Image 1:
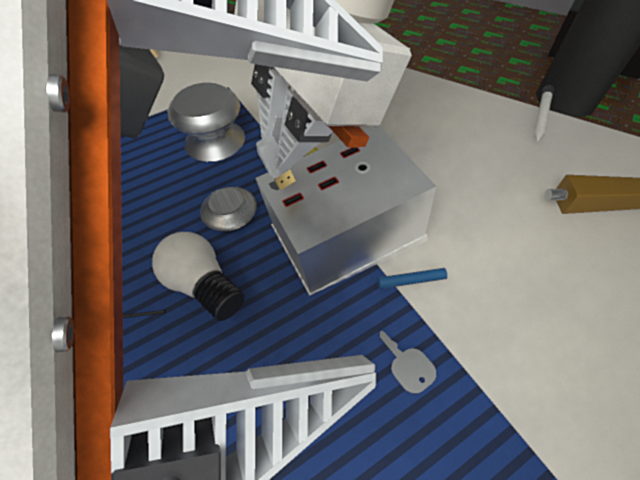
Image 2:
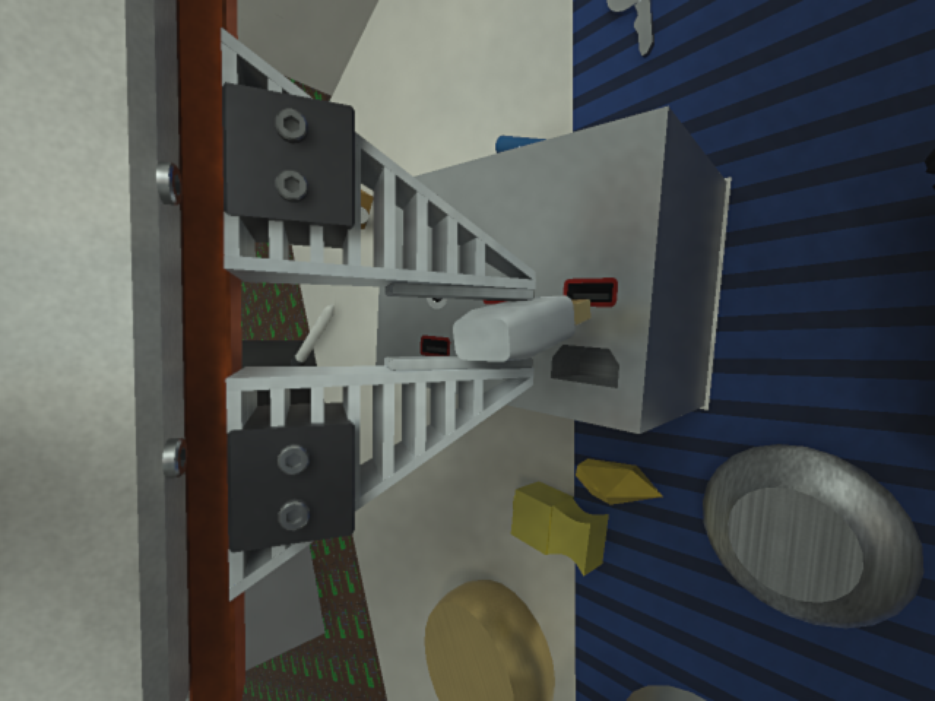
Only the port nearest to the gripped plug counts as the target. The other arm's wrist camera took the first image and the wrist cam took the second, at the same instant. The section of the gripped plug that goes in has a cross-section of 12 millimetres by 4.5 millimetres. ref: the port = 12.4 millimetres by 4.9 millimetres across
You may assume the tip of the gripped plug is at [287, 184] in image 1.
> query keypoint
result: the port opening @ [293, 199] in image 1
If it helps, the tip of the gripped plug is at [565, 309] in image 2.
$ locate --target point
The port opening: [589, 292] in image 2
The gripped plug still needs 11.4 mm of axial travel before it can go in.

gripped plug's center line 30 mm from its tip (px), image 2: [499, 333]
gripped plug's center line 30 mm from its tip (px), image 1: [269, 149]
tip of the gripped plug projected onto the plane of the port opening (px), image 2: [587, 312]

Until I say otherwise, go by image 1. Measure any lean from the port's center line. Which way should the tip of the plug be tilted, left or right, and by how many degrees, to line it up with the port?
Left, 9.1 degrees

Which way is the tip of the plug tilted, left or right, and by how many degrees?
Right, 9.1 degrees
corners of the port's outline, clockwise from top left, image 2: [567, 283], [613, 282], [612, 302], [566, 301]

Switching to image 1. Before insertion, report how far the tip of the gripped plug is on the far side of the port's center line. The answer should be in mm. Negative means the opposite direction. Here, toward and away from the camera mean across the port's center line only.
4.9

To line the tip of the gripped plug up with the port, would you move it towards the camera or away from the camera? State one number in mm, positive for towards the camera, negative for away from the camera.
4.9
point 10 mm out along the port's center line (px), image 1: [290, 190]

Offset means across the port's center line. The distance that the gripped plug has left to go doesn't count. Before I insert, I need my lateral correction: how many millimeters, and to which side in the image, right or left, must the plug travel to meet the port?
1.2 mm, right

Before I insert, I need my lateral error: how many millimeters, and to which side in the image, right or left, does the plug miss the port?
1.2 mm, left
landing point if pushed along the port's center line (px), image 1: [290, 194]

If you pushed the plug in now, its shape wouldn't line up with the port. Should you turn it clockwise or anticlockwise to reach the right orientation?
Turn it clockwise.

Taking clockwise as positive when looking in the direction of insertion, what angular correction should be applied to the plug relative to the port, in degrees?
3.5°

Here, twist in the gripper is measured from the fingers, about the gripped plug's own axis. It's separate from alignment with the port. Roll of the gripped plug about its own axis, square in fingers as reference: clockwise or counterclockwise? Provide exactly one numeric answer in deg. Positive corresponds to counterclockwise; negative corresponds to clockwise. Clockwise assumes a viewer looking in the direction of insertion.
1.4
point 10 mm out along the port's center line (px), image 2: [569, 288]
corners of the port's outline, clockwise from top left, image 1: [283, 201], [299, 193], [302, 198], [286, 205]

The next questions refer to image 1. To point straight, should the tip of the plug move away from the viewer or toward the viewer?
away

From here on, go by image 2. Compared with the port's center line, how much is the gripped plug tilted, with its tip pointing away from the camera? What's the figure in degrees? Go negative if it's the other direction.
8.3

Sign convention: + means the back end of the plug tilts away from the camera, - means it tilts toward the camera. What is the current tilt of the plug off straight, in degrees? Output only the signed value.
-8.3

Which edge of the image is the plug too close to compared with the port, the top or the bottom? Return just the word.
bottom
